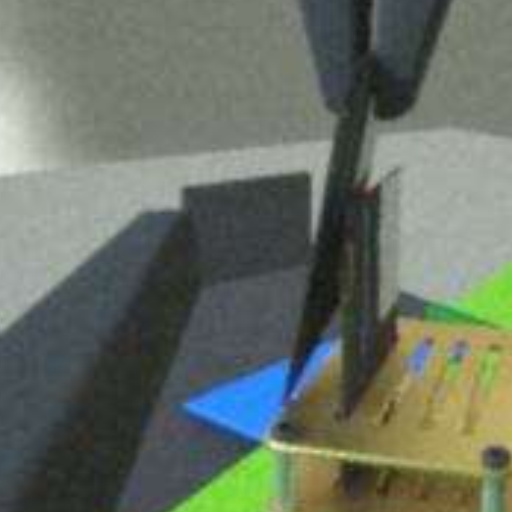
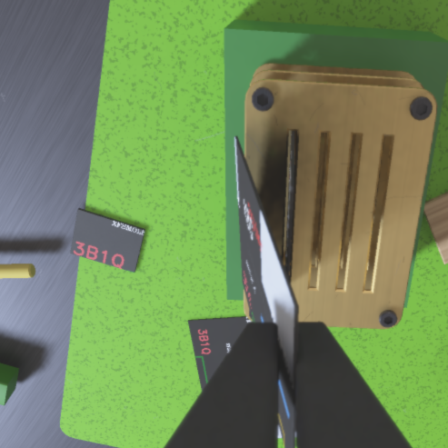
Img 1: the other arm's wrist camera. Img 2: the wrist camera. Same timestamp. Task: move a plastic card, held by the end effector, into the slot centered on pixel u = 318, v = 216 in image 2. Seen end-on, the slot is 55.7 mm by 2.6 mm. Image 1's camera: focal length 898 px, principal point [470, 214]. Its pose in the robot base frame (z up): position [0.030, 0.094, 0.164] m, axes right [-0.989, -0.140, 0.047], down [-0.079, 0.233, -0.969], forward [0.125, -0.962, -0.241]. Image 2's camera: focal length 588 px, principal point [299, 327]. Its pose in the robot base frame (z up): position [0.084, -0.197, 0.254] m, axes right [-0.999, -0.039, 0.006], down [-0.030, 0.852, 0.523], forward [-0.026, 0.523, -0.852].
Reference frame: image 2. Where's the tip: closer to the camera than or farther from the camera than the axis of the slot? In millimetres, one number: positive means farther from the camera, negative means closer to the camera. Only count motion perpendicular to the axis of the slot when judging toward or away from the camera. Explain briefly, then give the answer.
Image 2: tip at [239, 214], slot at [318, 216]
Image 1: tip at [314, 350], slot at [408, 376]
Let g be the gap along the axis, d the offset away from image 2's camera, and s the offset to the right in image 2
s ≈ -26.4 mm
In image 2 it looks -3.1 mm out along the axis: 0.36 g + 0.92 d + 0.17 s = -3.1
In image 1 it looks 6.3 mm out along the axis: 0.91 g - 0.4 d - 0.1 s = 6.3
Solving: g = 4.0 mm, d = -0.1 mm
=> -0.1

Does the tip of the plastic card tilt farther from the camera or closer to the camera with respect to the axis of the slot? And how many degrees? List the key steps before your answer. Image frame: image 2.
Tip at [239, 214]
50 mm back along its center line: [266, 305]
If it were straight, that would be at [224, 284]
The difference has a component of 21.6 px farther from the camera
At about 3.32 px/mm, that's 21.6 / 3.32 = 6.5 mm
Its tail end leans asin(6.5 / 50) = 7° that way, so its tip points closer to the camera
=> 7° closer

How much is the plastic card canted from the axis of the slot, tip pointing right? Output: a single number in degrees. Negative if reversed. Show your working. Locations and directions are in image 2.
Tip at [239, 214]
50 mm back along its center line: [266, 305]
If it were straight, that would be at [224, 284]
The difference has a component of 42.3 px right
At about 3.79 px/mm, that's 42.3 / 3.79 = 11.2 mm
Its tail end leans asin(11.2 / 50) = 13° that way, so its tip points left
=> -13

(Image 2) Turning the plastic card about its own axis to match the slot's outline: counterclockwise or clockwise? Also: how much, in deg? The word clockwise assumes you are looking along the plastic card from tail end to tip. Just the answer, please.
3° clockwise
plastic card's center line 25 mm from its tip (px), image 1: [330, 271]
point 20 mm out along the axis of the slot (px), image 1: [410, 305]
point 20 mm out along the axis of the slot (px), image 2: [320, 239]
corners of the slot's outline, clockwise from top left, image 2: [320, 132], [329, 133], [316, 289], [309, 288]
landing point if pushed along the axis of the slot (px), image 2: [240, 210]
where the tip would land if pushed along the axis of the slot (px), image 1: [314, 364]

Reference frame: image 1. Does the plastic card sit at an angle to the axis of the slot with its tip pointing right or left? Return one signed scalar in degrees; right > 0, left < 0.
-10

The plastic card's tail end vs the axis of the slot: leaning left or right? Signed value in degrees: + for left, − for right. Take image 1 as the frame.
-10
